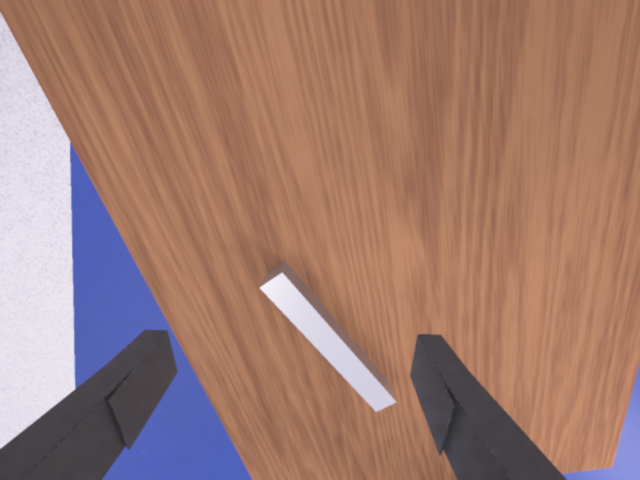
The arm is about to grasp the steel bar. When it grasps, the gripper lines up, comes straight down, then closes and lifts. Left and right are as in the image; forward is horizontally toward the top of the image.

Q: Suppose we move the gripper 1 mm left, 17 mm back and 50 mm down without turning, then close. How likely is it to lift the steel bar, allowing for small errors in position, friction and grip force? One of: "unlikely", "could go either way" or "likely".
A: could go either way

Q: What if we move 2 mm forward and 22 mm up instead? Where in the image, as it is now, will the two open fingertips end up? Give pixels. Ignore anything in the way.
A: (131, 402) and (436, 408)

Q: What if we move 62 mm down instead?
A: (227, 274) and (380, 276)

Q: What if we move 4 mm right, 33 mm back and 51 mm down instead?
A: (235, 331) and (386, 333)

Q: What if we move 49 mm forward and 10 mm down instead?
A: (159, 224) and (422, 228)

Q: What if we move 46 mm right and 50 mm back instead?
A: (297, 437) and (501, 441)

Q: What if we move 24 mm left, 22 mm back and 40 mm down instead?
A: (177, 328) and (342, 331)

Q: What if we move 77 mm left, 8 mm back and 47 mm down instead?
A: (84, 300) and (248, 302)
